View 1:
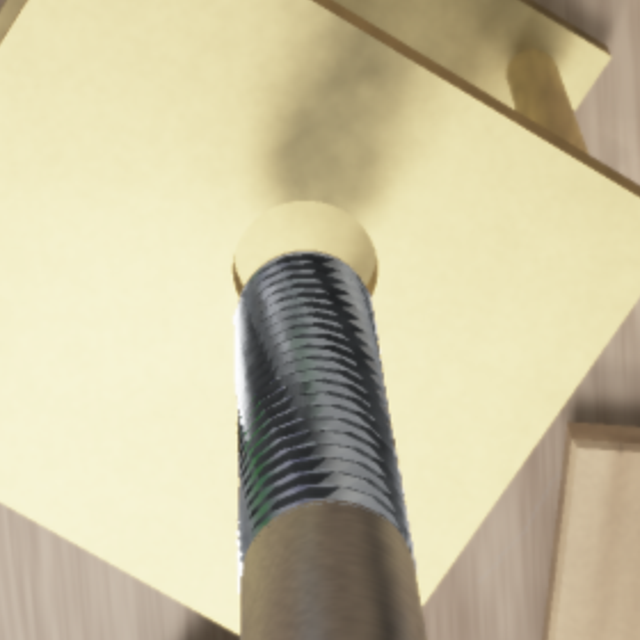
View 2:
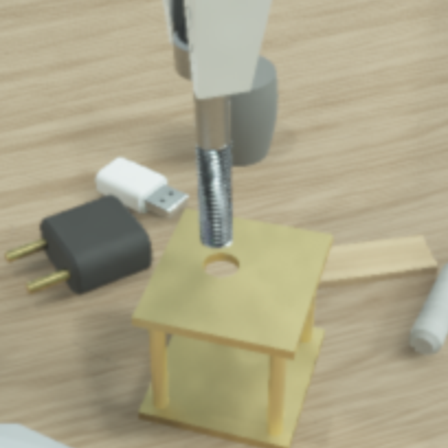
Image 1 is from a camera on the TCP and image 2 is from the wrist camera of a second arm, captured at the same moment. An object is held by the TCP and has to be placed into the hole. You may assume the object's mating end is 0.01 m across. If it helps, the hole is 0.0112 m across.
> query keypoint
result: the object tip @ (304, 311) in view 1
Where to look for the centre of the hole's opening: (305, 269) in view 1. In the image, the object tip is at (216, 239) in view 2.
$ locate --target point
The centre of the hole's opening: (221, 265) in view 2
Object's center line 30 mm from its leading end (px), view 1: (323, 535)
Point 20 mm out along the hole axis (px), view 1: (304, 394)
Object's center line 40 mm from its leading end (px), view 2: (212, 124)
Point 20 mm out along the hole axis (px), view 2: (221, 213)
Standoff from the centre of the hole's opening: 10 mm
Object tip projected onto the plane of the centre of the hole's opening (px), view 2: (216, 266)
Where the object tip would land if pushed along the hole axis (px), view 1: (304, 251)
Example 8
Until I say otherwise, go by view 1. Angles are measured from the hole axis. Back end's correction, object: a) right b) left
b
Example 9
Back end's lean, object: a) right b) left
a
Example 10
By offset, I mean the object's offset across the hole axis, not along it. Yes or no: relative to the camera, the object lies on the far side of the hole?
No
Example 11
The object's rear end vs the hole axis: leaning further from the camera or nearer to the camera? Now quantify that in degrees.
Nearer, 1 degree
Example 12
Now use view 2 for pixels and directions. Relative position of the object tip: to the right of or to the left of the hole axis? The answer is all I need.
Left
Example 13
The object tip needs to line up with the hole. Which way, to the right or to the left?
Right
